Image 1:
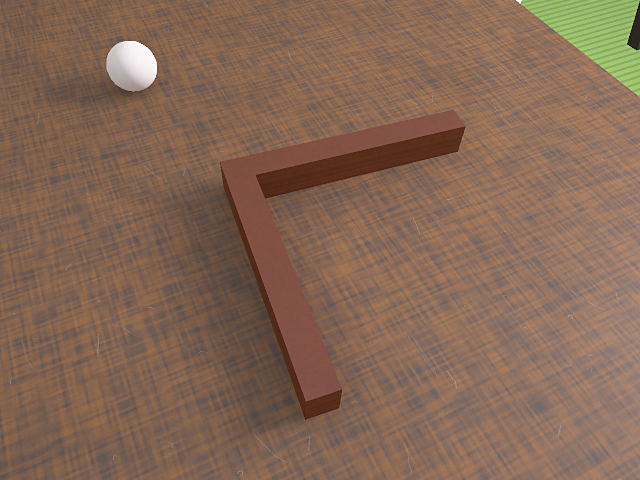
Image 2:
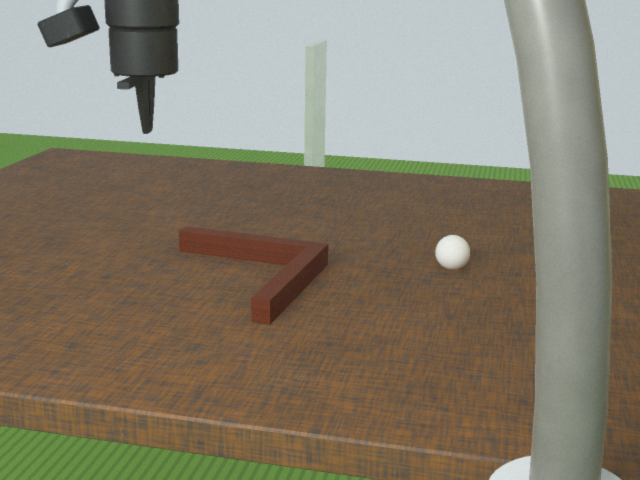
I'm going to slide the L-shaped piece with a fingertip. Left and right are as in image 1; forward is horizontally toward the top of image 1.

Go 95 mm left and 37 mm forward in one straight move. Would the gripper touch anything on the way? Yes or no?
No
